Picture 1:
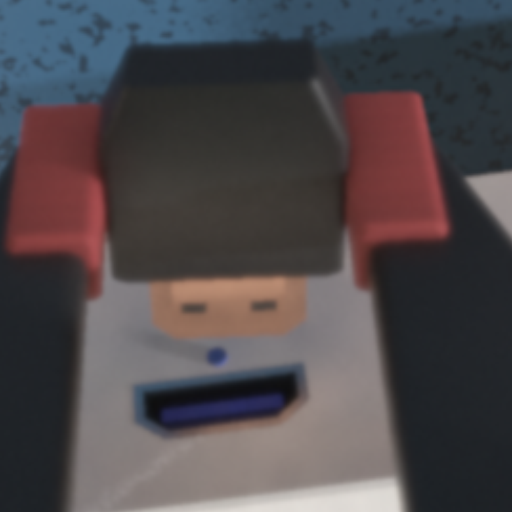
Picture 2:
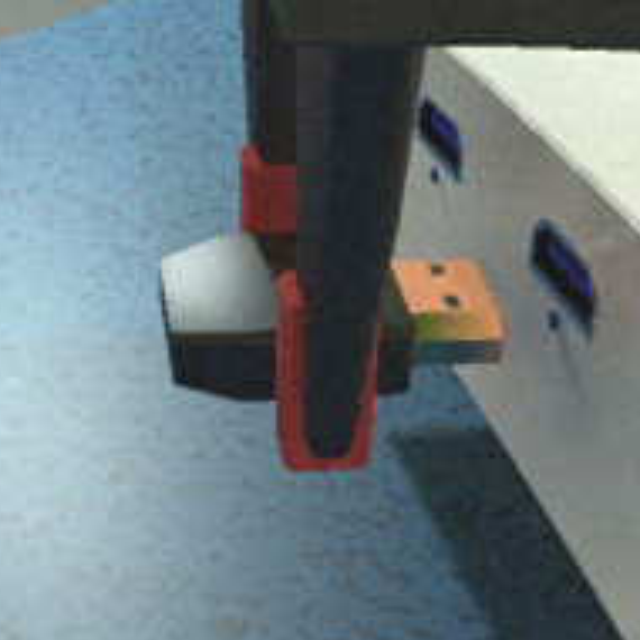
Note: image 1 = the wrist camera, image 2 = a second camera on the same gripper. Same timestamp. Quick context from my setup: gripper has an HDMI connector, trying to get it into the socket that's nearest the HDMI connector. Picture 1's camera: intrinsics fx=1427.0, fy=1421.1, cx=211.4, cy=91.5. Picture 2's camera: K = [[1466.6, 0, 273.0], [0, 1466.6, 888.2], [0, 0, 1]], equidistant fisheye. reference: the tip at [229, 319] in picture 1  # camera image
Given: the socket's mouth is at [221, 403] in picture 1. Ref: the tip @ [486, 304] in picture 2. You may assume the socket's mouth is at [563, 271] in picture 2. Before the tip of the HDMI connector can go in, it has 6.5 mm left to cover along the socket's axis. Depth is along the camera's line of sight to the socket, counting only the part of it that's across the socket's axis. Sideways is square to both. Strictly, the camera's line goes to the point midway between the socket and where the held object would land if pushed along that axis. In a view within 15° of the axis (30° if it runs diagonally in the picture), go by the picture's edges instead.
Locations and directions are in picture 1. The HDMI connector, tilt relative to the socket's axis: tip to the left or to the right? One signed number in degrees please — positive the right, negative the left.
-5
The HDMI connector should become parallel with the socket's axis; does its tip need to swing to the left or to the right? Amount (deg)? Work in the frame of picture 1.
right, 5°
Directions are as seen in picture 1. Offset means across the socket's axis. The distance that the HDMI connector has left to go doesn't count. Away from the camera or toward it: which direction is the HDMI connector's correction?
Toward the camera.
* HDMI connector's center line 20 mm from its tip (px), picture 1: [223, 158]
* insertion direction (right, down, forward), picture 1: [0.12, 0.76, 0.64]
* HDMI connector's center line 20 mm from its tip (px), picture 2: [275, 312]
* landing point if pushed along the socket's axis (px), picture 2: [550, 301]
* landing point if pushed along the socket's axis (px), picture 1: [237, 364]
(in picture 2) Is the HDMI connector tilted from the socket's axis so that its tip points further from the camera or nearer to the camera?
nearer
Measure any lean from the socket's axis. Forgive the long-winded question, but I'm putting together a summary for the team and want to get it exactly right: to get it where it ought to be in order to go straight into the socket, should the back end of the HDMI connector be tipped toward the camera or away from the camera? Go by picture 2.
Toward
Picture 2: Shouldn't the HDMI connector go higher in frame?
Yes
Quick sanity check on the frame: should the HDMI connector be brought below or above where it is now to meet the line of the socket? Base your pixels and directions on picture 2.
Above
